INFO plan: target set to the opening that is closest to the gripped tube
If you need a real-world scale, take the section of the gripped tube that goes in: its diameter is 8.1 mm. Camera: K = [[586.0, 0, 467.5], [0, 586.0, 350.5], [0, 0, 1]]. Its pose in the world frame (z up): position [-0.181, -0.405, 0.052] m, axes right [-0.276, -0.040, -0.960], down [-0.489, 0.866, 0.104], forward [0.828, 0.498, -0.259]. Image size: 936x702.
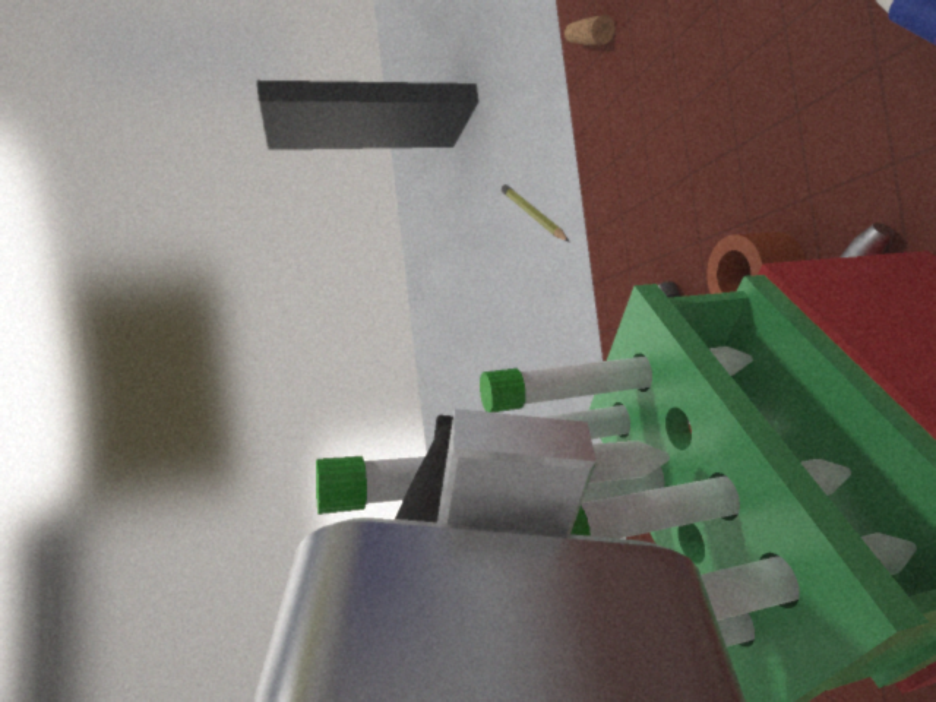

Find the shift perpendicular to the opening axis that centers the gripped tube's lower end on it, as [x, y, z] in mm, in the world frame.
[7.4, -1.1, 0.0]
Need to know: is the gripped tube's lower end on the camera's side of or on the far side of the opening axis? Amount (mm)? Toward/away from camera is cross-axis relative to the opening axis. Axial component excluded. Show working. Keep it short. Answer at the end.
Leading end at [666, 456], opening at [678, 428]
Gap along the axis ≈ 7.6 mm
Pushed straight in, it lands at [695, 451]
Its miss has a component of 11.7 px towards the camera
Scale that way ≈ 2.52 px/mm
Offset = 11.7 / 2.52 = 4.6 mm
So: 4.6 mm to the camera's side
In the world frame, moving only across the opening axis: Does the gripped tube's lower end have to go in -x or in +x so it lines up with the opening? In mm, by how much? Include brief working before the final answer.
Move down in the image ≈ -5.9 mm, along [-0.69, 0.73, 0.00]
Move away from the camera ≈ 4.6 mm, along [0.73, 0.69, 0.00]
x: -5.9 × -0.69 + 4.6 × 0.73 = 7.4 mm
So: 7.4 mm +x
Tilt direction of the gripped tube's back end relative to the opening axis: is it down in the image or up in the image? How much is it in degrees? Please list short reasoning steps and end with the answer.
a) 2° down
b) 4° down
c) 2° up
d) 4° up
Leading end at [666, 456]
50 mm back along its center line: [454, 474]
If it were straight, that would be at [452, 493]
The difference has a component of 18.6 px up in the image
At about 5.09 px/mm, that's 18.6 / 5.09 = 3.7 mm
Its back end leans asin(3.7 / 50) = 4° that way, so its leading end points down in the image
So: d
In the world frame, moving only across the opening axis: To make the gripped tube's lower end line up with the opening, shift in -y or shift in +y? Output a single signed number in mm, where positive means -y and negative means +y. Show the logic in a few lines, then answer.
Move down in the image ≈ -5.9 mm, along [-0.69, 0.73, 0.00]
Move away from the camera ≈ 4.6 mm, along [0.73, 0.69, 0.00]
y: -5.9 × 0.73 + 4.6 × 0.69 = -1.1 mm
So: 1.1
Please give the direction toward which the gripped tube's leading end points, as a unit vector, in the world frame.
[0.00, 0.10, -0.99]
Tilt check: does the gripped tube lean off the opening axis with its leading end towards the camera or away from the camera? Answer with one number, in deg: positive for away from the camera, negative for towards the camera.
4
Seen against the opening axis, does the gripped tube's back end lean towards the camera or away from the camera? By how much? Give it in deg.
4° towards
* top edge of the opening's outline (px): [673, 407]
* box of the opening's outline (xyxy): [665, 407, 691, 450]
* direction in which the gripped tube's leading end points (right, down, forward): [0.95, -0.02, 0.31]
